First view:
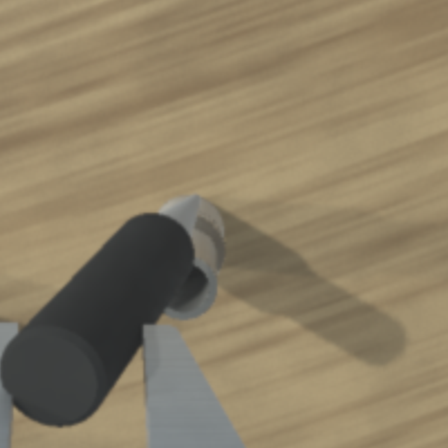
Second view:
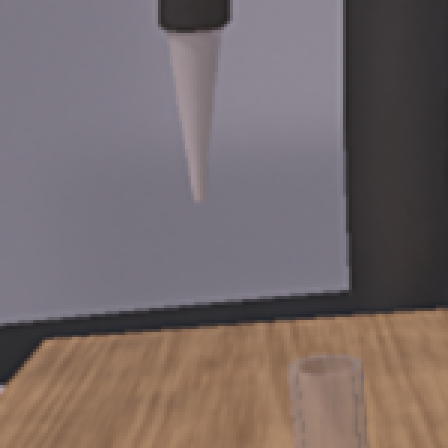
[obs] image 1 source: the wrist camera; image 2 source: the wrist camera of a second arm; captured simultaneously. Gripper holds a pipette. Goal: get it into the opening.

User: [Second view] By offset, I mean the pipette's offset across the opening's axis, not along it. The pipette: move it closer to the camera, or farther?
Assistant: Closer
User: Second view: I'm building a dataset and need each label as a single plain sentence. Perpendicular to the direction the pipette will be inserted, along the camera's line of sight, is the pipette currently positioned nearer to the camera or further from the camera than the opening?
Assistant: It is positioned further from the camera.
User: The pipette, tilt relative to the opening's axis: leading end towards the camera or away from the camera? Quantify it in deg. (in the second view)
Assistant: away, 12°
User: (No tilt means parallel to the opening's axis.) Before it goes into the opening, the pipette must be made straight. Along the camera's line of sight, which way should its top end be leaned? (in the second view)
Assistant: Away from the camera
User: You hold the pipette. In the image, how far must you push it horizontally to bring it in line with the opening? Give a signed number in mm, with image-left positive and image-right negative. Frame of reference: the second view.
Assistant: -24 mm
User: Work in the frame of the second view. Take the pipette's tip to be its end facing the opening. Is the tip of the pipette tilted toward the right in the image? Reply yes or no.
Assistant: no
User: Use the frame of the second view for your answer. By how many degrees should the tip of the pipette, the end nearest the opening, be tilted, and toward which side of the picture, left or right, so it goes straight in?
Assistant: 2° to the right
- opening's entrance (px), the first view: [183, 287]
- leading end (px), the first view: [195, 199]
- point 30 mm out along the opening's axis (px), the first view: [181, 318]
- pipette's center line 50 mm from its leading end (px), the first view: [138, 272]
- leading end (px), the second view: [200, 200]
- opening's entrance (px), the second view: [325, 365]
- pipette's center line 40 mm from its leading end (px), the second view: [194, 15]
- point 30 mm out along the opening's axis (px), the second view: [316, 225]
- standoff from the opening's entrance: 36 mm
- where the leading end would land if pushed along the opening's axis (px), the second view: [213, 360]
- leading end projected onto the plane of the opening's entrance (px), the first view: [196, 177]
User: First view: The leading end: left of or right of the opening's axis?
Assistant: right
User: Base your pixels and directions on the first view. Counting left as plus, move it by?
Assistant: 3 mm
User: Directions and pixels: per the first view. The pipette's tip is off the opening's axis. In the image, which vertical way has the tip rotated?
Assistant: Up
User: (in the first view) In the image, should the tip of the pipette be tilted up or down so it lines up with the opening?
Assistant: down
